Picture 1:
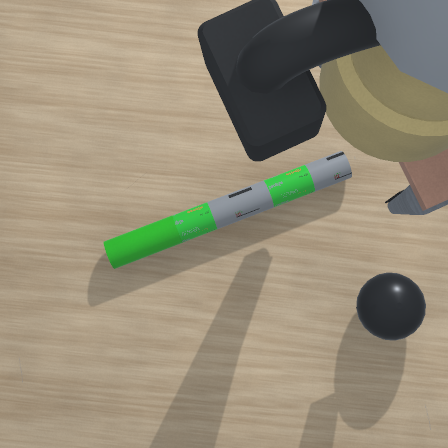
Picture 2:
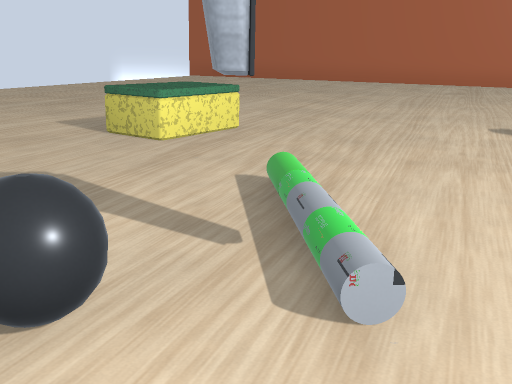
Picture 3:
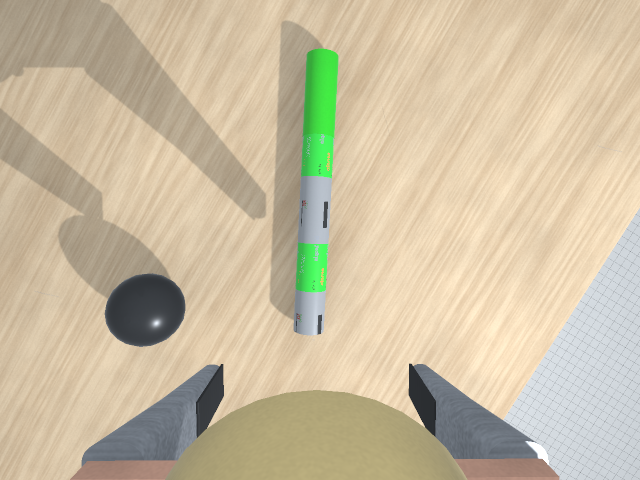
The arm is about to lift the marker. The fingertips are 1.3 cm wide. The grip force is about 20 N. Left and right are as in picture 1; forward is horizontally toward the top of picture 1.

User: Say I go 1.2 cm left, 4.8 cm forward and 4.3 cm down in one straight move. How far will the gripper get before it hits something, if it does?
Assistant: All the way
